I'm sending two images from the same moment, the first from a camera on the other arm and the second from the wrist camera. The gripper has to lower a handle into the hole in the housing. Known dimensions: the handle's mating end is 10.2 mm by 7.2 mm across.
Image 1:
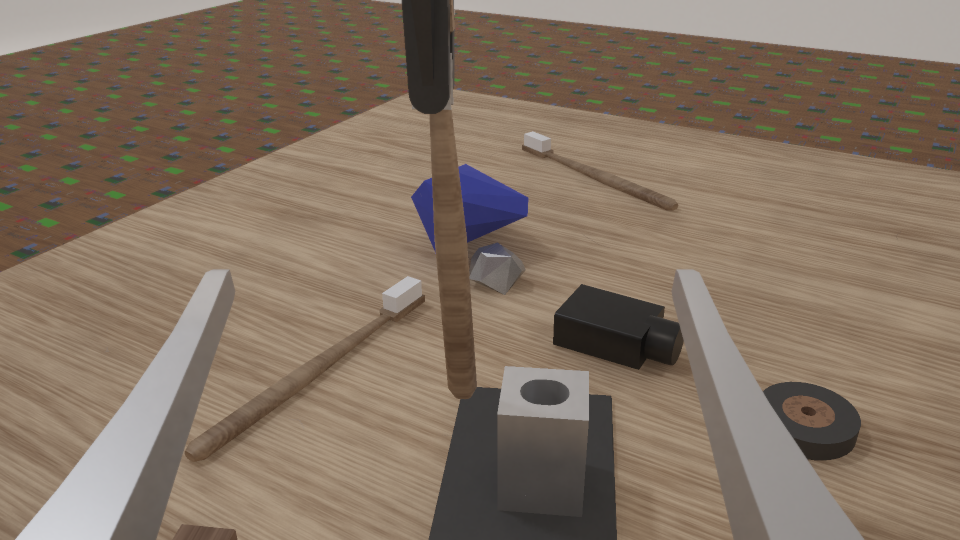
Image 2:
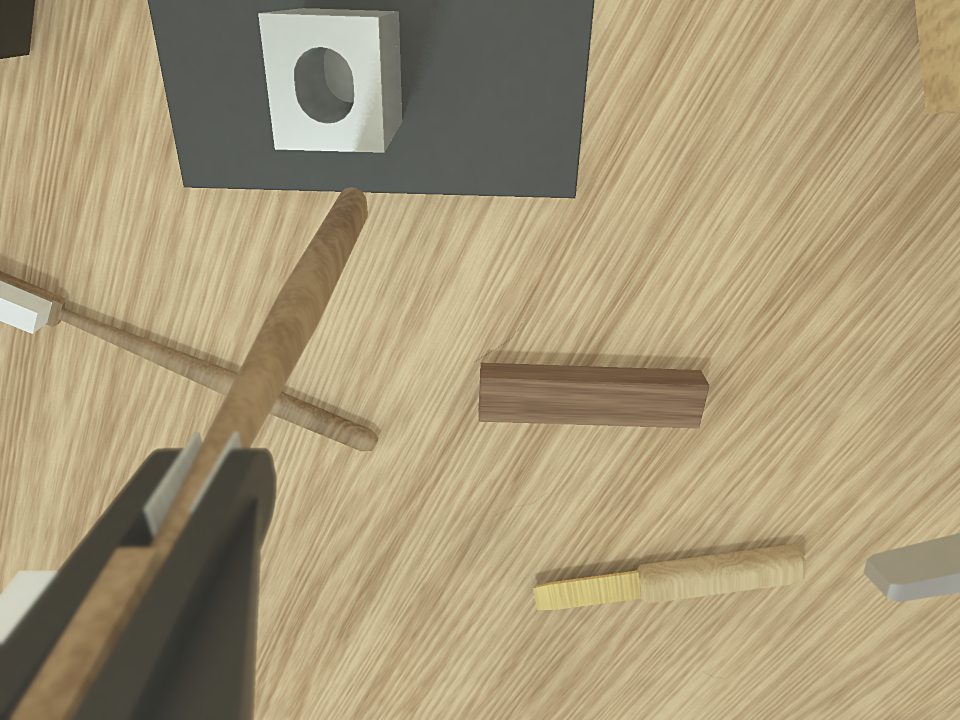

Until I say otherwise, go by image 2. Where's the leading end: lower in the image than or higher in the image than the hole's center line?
lower

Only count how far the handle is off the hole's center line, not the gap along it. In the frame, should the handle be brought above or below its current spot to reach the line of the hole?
Above

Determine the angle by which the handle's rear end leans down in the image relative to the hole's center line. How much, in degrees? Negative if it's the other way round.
3

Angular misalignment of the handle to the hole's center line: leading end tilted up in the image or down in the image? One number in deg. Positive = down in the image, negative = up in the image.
-3

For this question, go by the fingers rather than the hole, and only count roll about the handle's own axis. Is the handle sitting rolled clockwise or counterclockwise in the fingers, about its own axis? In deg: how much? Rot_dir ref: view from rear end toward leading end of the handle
0°

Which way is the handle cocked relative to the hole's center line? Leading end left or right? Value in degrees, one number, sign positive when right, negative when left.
1

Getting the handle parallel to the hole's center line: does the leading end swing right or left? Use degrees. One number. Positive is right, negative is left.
-1

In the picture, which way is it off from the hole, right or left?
right

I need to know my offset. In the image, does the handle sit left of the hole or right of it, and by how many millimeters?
Right of it, 5 mm

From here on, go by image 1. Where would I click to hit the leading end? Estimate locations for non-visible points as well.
(463, 395)

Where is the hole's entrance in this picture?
(544, 392)

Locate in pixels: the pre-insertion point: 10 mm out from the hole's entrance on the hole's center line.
(545, 368)

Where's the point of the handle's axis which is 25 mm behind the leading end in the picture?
(458, 334)

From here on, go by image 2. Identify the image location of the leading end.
(356, 201)

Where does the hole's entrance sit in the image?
(324, 86)

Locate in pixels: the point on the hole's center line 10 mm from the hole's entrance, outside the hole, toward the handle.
(315, 91)

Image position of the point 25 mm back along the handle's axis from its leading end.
(337, 236)

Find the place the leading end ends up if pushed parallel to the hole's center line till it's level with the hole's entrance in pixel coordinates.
(356, 200)

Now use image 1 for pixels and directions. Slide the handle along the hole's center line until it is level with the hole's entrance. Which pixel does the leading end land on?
(463, 397)

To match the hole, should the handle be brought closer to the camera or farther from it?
Farther

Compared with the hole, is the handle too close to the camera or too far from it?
Too close
